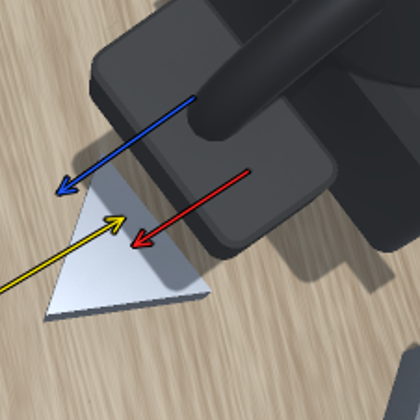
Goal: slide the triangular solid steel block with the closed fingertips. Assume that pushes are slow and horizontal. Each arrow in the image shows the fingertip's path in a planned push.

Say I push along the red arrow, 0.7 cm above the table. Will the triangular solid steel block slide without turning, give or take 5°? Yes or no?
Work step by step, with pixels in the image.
The push goes from (248, 171) to (134, 245).
In the image, it goes mostly left.
The center of mass is at (116, 256).
The push's line passes through the center of mass.
Pushing left, through the center of mass, slides it with almost no turn.
Answer: Yes
